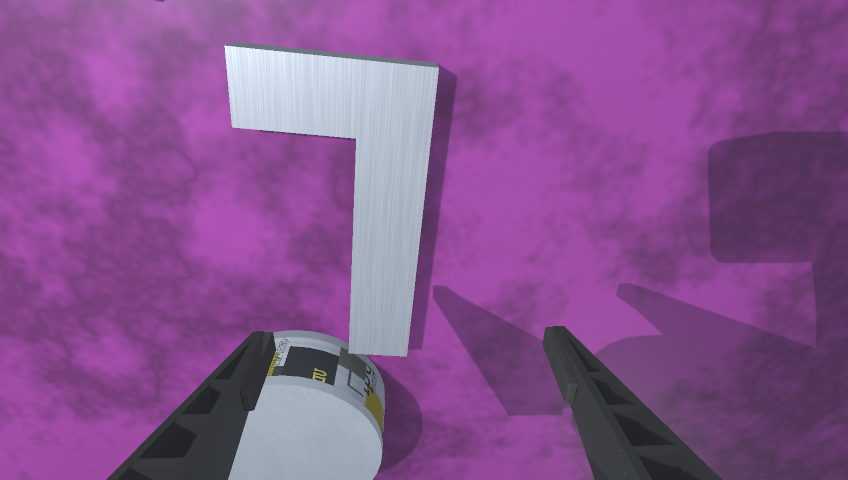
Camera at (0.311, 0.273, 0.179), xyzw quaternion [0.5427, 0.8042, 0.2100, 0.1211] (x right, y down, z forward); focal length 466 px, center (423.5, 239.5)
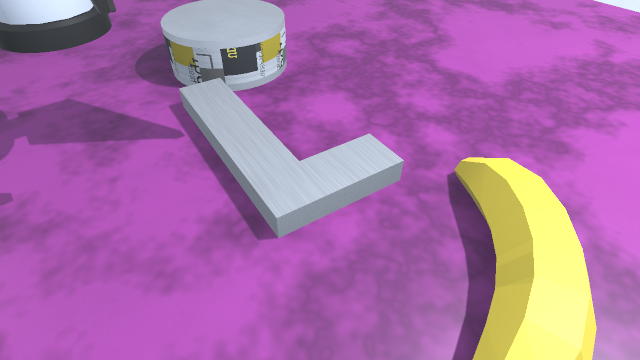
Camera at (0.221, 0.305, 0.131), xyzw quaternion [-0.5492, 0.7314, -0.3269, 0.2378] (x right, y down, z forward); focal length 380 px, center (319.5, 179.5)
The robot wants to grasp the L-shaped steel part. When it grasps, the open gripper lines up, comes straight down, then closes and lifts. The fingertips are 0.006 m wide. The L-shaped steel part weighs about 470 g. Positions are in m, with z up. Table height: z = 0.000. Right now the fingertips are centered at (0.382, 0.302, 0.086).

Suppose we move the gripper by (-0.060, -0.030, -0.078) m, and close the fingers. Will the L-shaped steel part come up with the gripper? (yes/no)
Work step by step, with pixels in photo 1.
Open fingertips: (288, 28) and (492, 28)
Their height above the table: 0.008 m
Way in: clear.
Between the pads: nothing. They close 0.004 m to the side of it.
Answer: no

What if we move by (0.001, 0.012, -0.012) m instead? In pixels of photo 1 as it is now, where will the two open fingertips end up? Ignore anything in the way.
(328, 325) and (568, 321)

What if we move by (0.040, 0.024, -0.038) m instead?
(337, 369) and (519, 366)

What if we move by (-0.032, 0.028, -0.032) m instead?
(423, 216) and (649, 214)
